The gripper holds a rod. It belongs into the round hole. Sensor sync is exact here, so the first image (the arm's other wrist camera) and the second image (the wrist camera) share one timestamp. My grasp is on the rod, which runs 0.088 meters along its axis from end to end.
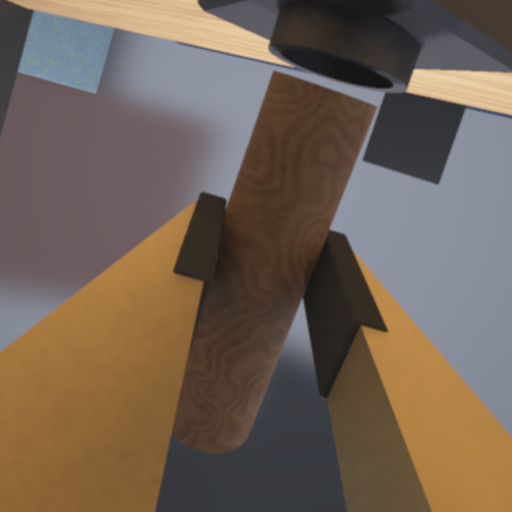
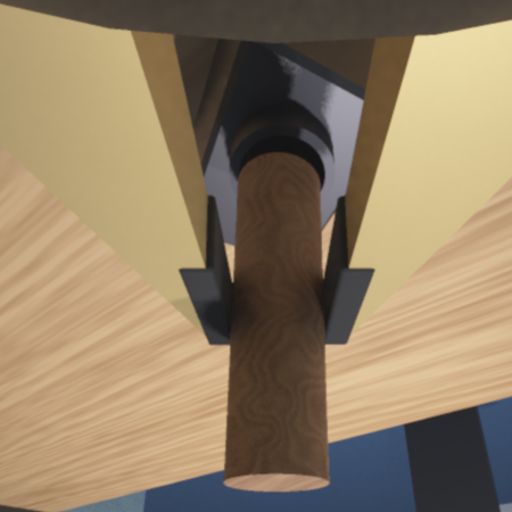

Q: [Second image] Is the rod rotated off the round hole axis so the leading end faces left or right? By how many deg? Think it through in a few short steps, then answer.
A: Leading end at (279, 188)
50 mm back along its center line: (277, 337)
If it were straight, that would be at (281, 326)
The difference has a component of 3.8 px left
At about 3.89 px/mm, that's 3.8 / 3.89 = 1.0 mm
Its back end leans asin(1.0 / 50) = 1° that way, so its leading end points right
Answer: 1° right
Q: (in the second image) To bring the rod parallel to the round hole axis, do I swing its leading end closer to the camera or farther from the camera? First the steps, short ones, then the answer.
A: Leading end at (279, 188)
50 mm back along its center line: (277, 337)
If it were straight, that would be at (281, 326)
The difference has a component of 12.0 px farther from the camera
At about 2.26 px/mm, that's 12.0 / 2.26 = 5.3 mm
Its back end leans asin(5.3 / 50) = 6° that way, so its leading end points closer to the camera
Answer: Farther
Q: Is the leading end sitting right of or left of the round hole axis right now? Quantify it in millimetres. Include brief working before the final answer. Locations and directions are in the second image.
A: Leading end at (279, 188), round hole at (282, 177)
Gap along the axis ≈ 4.7 mm
Pushed straight in, it lands at (278, 177)
Its miss has a component of 3.5 px left
Scale that way ≈ 3.29 px/mm
Offset = 3.5 / 3.29 = 1.1 mm
Answer: 1.1 mm left
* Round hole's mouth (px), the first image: (335, 70)
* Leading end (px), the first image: (324, 88)
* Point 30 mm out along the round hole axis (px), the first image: (294, 196)
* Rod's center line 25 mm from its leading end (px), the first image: (287, 190)
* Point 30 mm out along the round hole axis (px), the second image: (283, 252)
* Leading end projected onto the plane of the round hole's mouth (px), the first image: (331, 68)
